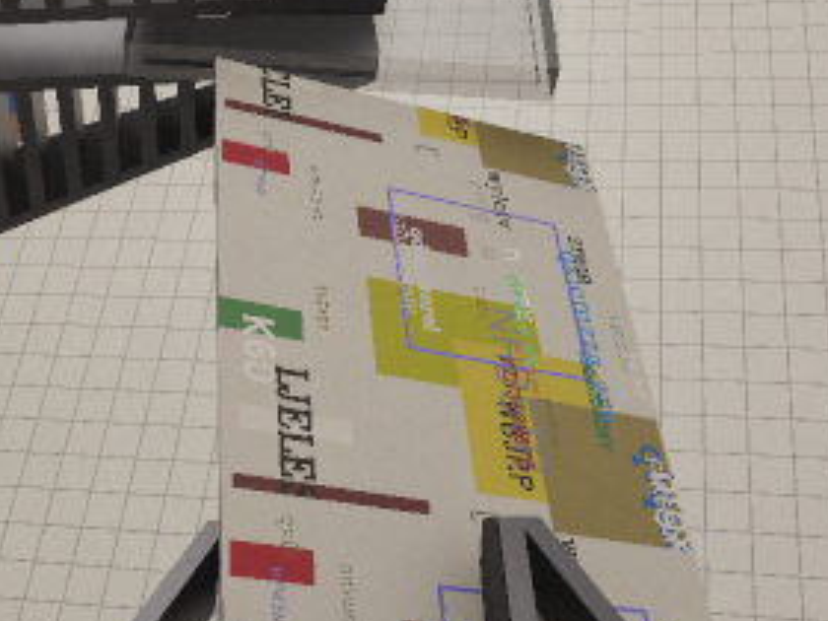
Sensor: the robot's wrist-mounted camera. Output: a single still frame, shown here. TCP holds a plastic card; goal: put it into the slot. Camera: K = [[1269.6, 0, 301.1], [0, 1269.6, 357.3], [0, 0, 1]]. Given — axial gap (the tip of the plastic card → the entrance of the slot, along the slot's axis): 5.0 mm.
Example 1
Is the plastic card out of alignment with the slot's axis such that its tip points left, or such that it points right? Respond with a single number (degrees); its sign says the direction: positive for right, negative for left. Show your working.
Tip at (407, 105)
50 mm back along its center line: (452, 408)
If it were straight, that would be at (414, 406)
The difference has a component of 38.2 px right
At about 9.09 px/mm, that's 38.2 / 9.09 = 4.2 mm
Its back end leans asin(4.2 / 50) = 5° that way, so its tip points left
Final answer: -5
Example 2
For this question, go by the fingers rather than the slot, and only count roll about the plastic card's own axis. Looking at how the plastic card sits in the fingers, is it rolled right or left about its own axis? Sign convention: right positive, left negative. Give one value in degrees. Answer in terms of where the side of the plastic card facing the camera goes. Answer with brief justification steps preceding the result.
Across its tip, its midline runs from (224, 61) to (574, 146)
Square in the fingers, that would run from (217, 119) to (597, 91)
So it's rolled about 22° right
Final answer: 22
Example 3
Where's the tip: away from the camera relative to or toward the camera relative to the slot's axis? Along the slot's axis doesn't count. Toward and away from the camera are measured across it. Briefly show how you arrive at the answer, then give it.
Tip at (407, 105), slot at (340, 72)
Gap along the axis ≈ 5.0 mm
Pushed straight in, it lands at (406, 81)
Its miss has a component of 9.5 px away from the camera
Scale that way ≈ 5.79 px/mm
Offset = 9.5 / 5.79 = 1.6 mm
Final answer: Away
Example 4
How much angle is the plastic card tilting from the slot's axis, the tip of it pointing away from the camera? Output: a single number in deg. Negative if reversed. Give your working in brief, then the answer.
Tip at (407, 105)
50 mm back along its center line: (452, 408)
If it were straight, that would be at (414, 406)
The difference has a component of 3.7 px away from the camera
At about 5.32 px/mm, that's 3.7 / 5.32 = 0.7 mm
Its back end leans asin(0.7 / 50) = 1° that way, so its tip points toward the camera
Final answer: -1
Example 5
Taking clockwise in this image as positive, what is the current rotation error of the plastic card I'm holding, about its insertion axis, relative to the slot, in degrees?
+17°
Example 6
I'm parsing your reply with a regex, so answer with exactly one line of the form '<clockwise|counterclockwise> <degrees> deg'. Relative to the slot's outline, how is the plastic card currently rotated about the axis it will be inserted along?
clockwise 17 deg
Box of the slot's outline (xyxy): [149, 57, 531, 87]
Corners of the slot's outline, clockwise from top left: (149, 57), (531, 80), (529, 87), (150, 64)
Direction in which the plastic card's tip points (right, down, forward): [-0.05, -0.79, 0.61]
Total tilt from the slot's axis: 5 degrees
